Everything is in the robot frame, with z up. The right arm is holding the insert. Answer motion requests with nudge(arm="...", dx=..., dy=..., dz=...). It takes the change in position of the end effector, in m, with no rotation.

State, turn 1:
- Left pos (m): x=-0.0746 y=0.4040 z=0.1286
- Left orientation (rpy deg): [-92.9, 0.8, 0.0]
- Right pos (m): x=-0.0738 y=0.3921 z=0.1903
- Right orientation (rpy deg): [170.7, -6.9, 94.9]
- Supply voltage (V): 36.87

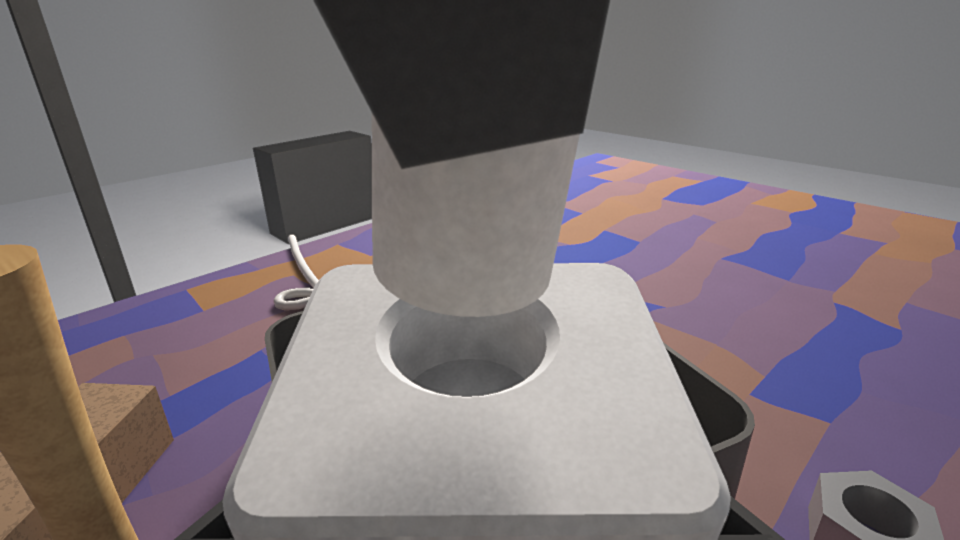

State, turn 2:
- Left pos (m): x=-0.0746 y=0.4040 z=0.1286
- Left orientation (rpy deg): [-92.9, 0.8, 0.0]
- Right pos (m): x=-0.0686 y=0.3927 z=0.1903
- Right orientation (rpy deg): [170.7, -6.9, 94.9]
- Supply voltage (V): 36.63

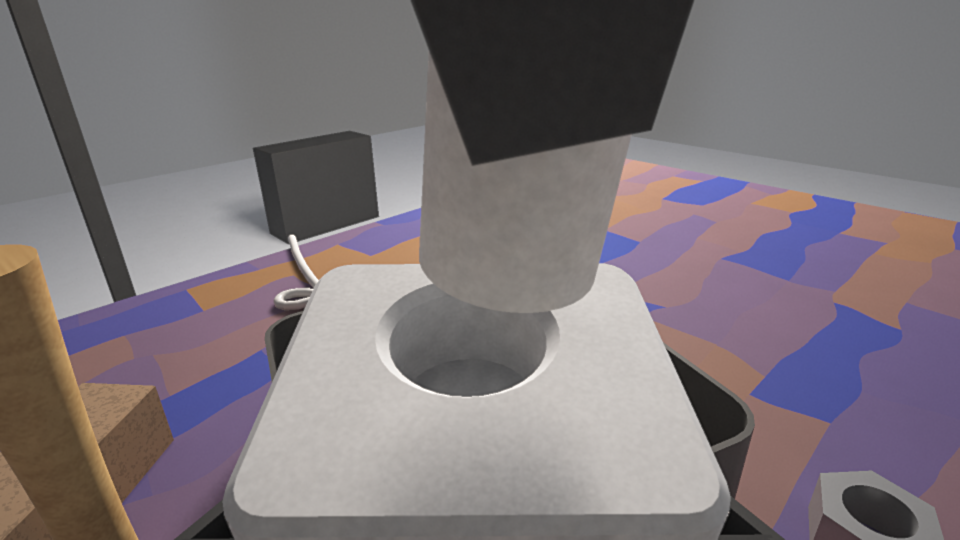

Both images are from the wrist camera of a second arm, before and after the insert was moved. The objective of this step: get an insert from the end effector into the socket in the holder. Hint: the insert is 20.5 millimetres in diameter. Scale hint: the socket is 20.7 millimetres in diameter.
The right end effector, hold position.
nudge(arm="right", dx=0.0000, dy=0.0000, dz=0.0000)
